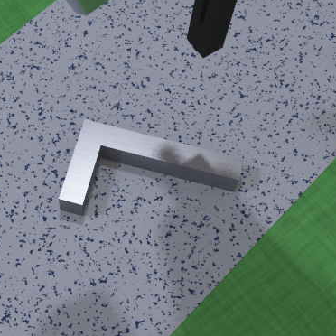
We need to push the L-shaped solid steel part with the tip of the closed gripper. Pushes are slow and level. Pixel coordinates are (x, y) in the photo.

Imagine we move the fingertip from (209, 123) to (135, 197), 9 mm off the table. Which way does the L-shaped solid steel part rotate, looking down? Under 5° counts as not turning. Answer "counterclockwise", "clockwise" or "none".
clockwise
